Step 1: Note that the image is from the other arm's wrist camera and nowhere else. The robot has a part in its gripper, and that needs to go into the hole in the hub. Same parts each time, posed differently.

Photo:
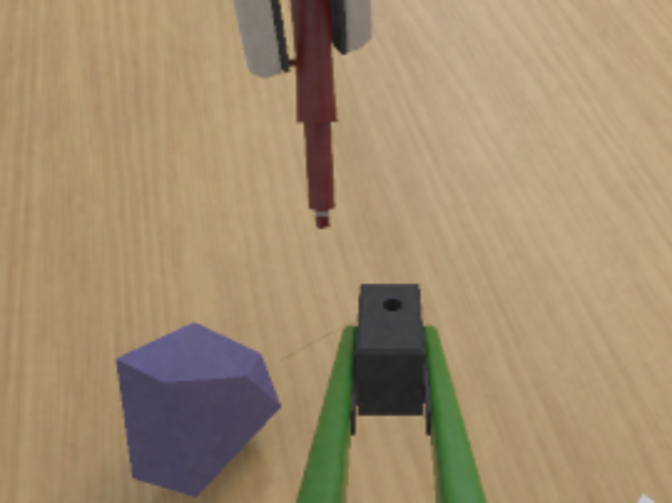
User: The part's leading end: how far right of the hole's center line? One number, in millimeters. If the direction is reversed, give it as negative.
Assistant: -15
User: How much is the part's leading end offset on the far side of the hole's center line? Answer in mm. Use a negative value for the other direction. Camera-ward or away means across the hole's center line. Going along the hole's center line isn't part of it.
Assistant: 28
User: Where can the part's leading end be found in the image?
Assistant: (323, 227)
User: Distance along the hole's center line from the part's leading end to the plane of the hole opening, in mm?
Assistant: 3 mm

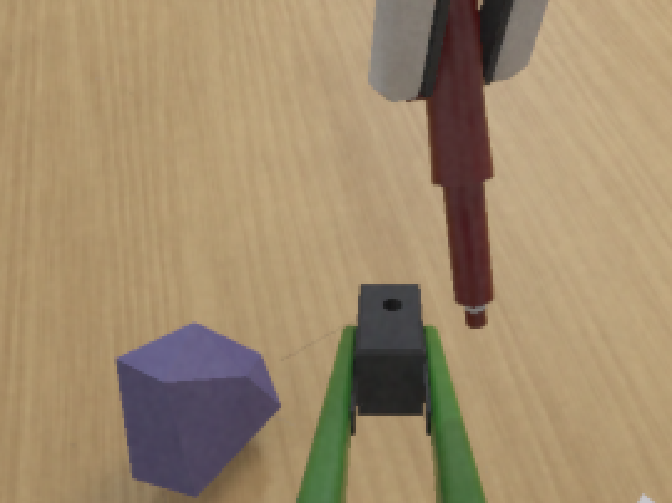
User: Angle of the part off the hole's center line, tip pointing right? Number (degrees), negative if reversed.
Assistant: 9
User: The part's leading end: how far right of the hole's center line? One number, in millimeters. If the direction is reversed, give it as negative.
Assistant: 16
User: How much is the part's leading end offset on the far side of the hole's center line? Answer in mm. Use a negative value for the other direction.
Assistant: -17
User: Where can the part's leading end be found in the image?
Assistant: (476, 323)
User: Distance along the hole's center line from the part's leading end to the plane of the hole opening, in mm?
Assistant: 10 mm

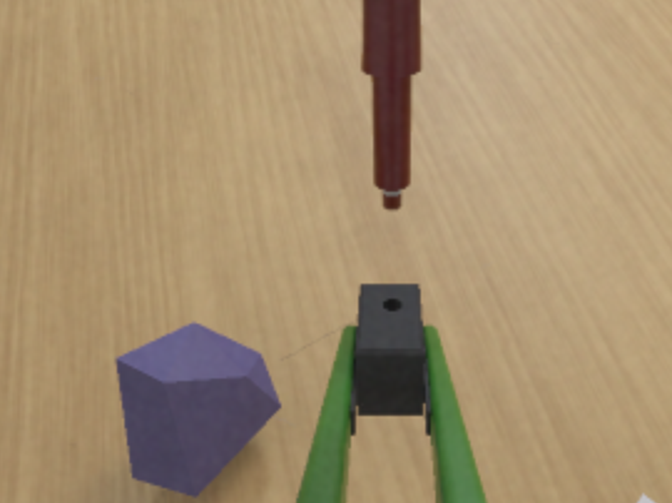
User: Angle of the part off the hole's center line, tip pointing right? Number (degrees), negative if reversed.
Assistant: 0
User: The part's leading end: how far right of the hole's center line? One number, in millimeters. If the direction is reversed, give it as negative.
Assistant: 0
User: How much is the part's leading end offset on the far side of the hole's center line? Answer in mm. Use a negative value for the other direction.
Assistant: 0
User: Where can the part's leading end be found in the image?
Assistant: (392, 206)
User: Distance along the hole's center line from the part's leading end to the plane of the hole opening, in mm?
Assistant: 23 mm

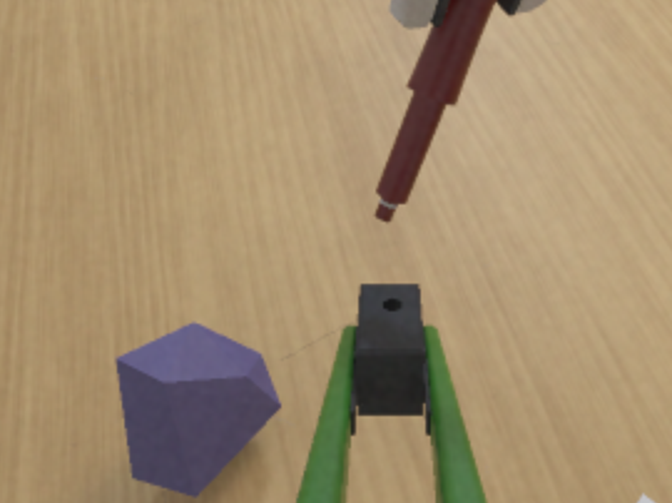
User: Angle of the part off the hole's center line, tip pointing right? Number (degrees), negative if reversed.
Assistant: -21
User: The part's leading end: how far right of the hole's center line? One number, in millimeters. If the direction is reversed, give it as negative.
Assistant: -2
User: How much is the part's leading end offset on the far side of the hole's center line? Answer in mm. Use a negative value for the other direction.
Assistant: 5
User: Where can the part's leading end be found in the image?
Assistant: (382, 218)
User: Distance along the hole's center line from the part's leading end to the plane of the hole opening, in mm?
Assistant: 17 mm

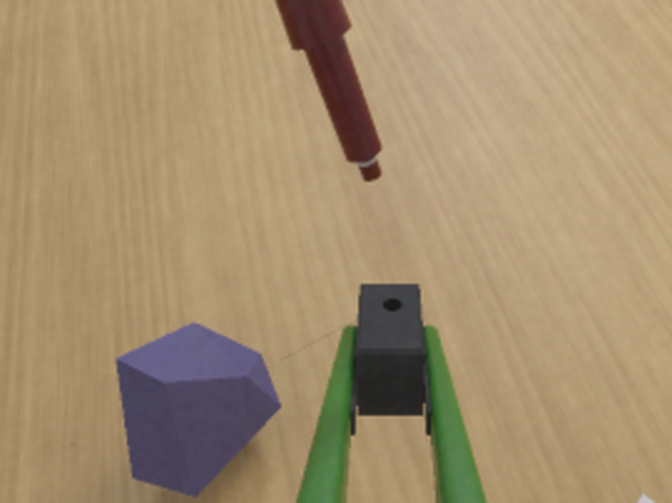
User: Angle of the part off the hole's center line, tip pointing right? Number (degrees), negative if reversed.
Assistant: 17
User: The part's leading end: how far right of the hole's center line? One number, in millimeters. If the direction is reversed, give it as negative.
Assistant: -3
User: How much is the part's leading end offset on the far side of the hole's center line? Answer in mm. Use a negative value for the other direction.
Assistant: -2
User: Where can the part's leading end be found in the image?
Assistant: (372, 176)
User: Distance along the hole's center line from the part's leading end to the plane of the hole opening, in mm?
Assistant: 30 mm

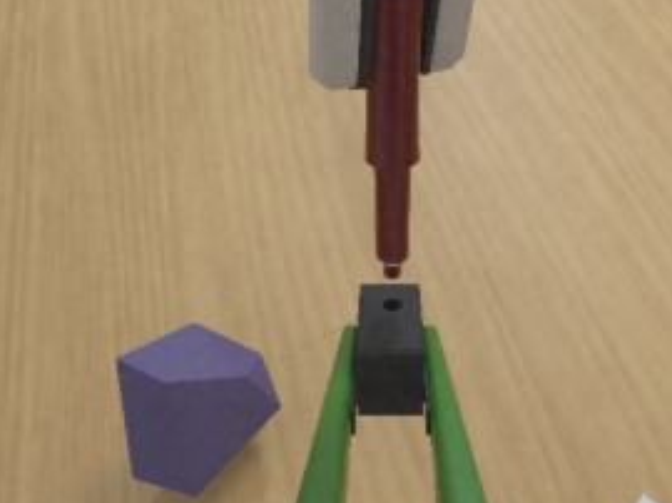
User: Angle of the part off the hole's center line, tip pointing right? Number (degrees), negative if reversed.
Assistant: 0
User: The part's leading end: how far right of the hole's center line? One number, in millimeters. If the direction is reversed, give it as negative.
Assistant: 0
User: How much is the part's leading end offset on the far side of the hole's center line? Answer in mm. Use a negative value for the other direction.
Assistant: 0
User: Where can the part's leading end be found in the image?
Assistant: (392, 274)
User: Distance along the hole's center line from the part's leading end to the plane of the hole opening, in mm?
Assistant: 8 mm
